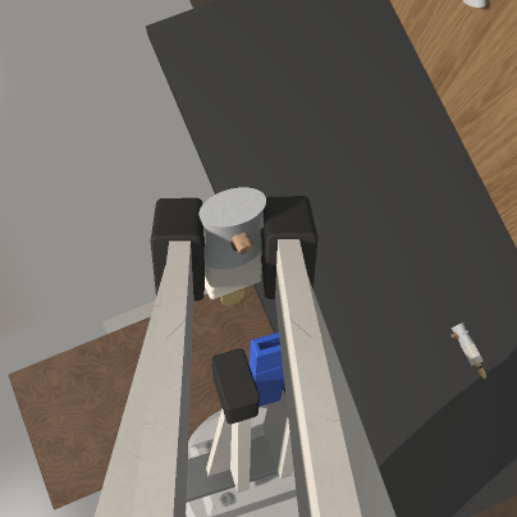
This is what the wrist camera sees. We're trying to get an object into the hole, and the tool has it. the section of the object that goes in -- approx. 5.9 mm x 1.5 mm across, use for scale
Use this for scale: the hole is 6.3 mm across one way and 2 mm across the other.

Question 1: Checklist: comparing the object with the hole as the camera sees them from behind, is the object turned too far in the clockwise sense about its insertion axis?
No
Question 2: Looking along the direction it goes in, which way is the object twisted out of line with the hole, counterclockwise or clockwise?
It's twisted 6° counterclockwise out of line.
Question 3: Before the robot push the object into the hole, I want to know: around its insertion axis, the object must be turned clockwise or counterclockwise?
Clockwise
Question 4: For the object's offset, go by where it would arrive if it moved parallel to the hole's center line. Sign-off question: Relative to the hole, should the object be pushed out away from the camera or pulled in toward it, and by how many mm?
In toward the camera, 4.7 mm
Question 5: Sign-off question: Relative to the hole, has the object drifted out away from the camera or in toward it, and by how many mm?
Out away from the camera, 4.7 mm
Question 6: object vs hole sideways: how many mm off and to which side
10.4 mm, left
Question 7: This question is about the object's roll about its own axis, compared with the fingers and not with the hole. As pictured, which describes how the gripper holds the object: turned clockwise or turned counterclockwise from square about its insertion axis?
It's held turned counterclockwise from square.
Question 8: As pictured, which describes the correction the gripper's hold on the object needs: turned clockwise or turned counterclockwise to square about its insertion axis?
It needs to be turned clockwise.
